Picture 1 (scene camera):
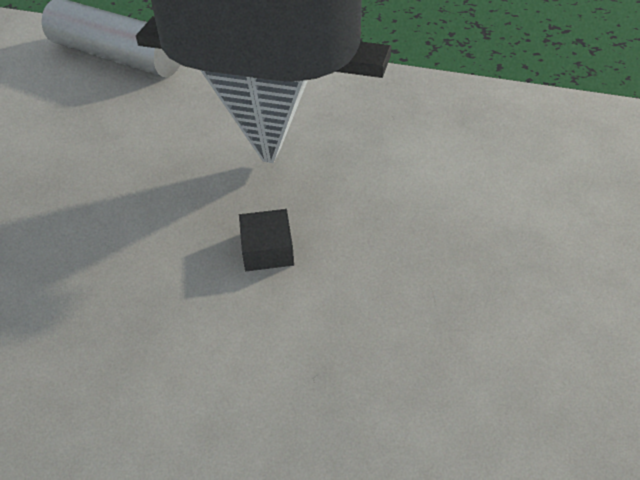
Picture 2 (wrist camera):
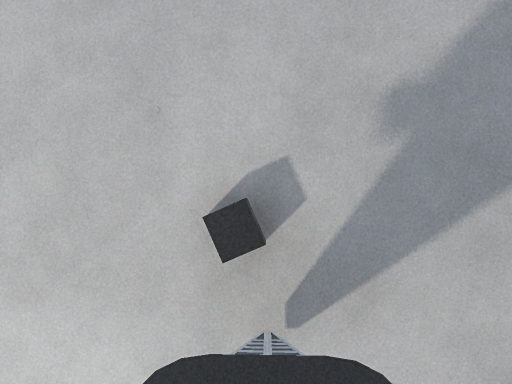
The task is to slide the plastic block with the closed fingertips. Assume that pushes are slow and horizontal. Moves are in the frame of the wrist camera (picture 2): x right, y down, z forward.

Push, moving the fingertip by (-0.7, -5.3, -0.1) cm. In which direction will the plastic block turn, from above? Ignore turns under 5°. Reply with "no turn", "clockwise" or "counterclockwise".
counterclockwise

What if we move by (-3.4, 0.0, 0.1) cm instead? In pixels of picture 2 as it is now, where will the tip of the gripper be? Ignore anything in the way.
(198, 343)
